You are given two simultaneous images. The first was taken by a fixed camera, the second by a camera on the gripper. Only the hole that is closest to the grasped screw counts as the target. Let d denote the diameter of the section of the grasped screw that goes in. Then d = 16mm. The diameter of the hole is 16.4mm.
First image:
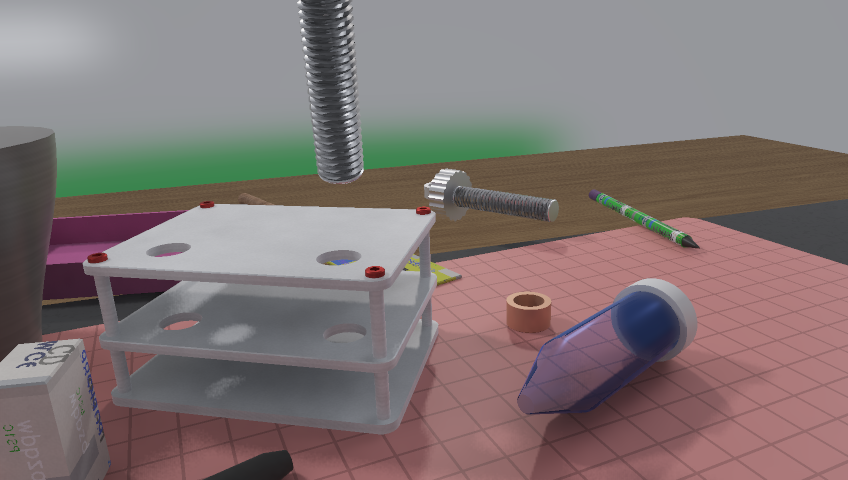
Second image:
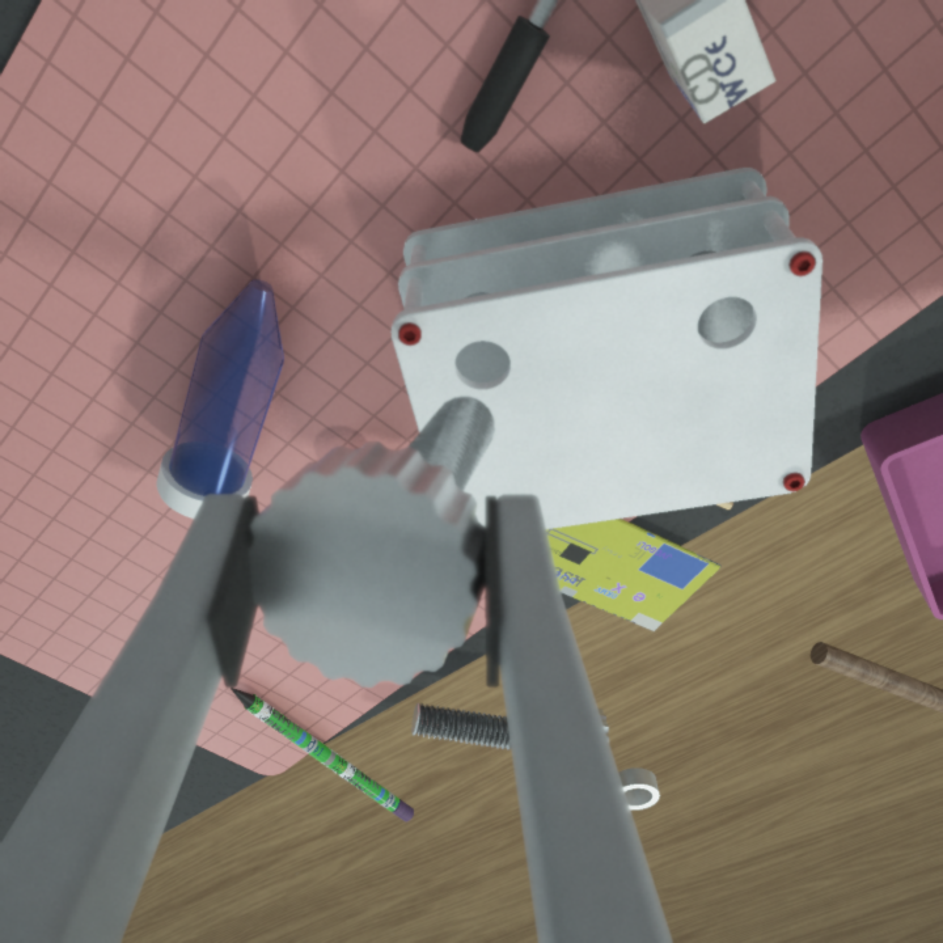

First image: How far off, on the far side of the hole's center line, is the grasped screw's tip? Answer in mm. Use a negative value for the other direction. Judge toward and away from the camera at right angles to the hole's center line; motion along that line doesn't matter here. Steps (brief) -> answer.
The first image: tip at [341, 172], hole at [338, 257]
The second image: tip at [465, 424], hole at [482, 365]
Let g be the gap along the axis, d the offset away from the first image's camera, and s the offset to the right in the first image
s ≈ 3.0 mm
In the first image it looks 28.9 mm out along the axis: 0.94 g + 0.33 d = 28.9
In the second image it looks 14.9 mm out along the axis: 0.52 g + 0.74 d + 0.44 s = 14.9
Solving: g = 32.3 mm, d = -4.3 mm
Answer: -4.3
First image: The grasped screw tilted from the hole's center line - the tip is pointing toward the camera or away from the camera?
Away
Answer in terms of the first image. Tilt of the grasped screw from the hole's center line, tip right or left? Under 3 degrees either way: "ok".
ok
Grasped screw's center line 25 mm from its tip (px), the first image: [334, 105]
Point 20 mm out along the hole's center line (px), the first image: [334, 204]
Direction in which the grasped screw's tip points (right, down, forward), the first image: [-0.01, 0.77, 0.64]
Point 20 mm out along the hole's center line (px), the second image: [483, 404]
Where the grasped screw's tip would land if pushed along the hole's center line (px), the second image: [466, 360]
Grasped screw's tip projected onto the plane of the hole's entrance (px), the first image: [347, 260]
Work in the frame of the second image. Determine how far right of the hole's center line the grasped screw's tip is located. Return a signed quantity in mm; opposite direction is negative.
-4.7
